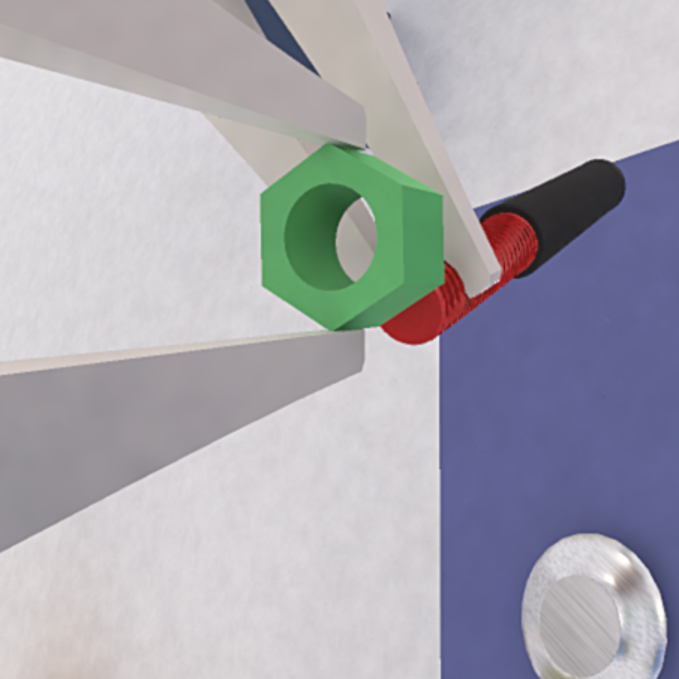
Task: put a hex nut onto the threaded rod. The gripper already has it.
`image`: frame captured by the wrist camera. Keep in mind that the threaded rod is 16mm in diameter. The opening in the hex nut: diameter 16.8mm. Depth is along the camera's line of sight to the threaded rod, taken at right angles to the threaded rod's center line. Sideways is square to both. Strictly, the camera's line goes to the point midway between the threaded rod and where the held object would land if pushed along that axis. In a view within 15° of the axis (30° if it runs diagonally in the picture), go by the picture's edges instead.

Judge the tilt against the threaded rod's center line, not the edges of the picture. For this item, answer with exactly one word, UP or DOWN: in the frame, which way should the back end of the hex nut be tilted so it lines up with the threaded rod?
DOWN

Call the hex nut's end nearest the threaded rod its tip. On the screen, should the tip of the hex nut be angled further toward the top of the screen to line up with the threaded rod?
Yes

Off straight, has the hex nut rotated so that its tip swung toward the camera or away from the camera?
Away from the camera

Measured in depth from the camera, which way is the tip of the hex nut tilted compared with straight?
Away from the camera

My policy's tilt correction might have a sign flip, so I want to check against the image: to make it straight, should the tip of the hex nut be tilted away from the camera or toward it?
The tip should be tilted toward the camera.

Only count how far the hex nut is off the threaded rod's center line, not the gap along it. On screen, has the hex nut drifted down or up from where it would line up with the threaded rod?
Up

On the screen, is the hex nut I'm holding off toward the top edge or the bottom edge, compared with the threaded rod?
top

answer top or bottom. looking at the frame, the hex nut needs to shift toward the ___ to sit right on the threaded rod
bottom
